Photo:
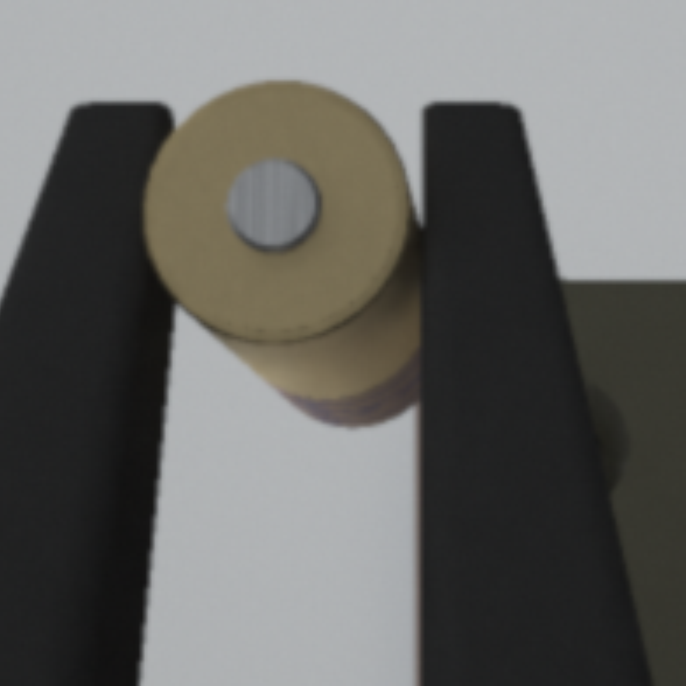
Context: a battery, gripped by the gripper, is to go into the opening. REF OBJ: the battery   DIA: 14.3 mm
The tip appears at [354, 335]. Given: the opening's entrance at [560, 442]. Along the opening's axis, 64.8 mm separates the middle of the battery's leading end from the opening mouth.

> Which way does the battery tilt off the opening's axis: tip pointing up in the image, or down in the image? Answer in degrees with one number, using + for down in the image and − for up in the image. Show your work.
Tip at [354, 335]
50 mm back along its center line: [276, 208]
If it were straight, that would be at [354, 85]
The difference has a component of 120.2 px down in the image
At about 17.52 px/mm, that's 120.2 / 17.52 = 6.9 mm
Its back end leans asin(6.9 / 50) = 8° that way, so its tip points up in the image
=> -8
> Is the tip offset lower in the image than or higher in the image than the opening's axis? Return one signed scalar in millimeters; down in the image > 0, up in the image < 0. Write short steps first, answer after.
Tip at [354, 335], opening at [560, 442]
Gap along the axis ≈ 64.8 mm
Pushed straight in, it lands at [354, 497]
Its miss has a component of 55.9 px down in the image
Scale that way ≈ 9.22 px/mm
Offset = 55.9 / 9.22 = 6.1 mm
=> 6.1
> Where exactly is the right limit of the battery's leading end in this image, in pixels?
[447, 335]
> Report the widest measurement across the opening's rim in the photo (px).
141 px
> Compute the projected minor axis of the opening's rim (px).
136 px
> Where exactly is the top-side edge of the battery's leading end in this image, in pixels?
[355, 244]
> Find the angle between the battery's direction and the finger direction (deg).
63°
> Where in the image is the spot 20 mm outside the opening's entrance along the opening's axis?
[579, 399]
